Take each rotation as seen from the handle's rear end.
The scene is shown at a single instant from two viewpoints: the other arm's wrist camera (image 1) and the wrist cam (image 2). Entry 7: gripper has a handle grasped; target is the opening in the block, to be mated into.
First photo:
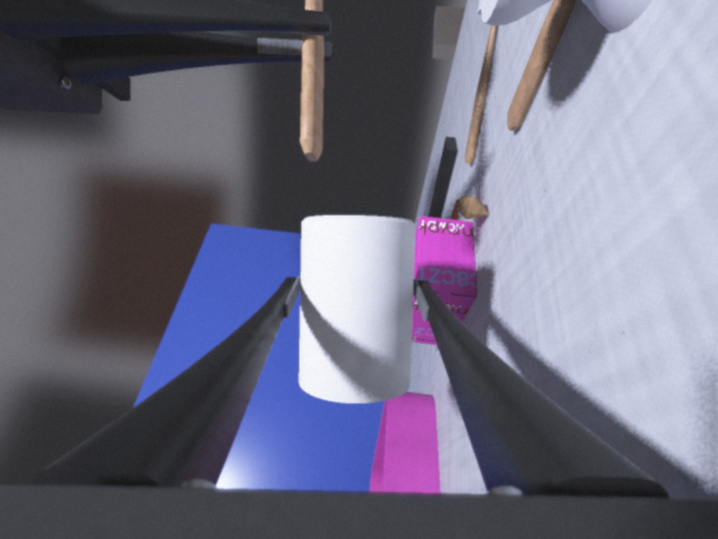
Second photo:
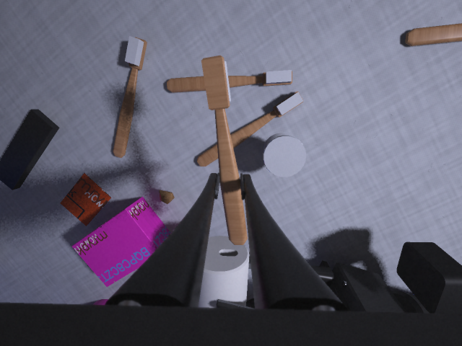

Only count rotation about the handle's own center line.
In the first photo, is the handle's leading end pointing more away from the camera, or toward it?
Toward
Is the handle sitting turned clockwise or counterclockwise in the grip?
Clockwise
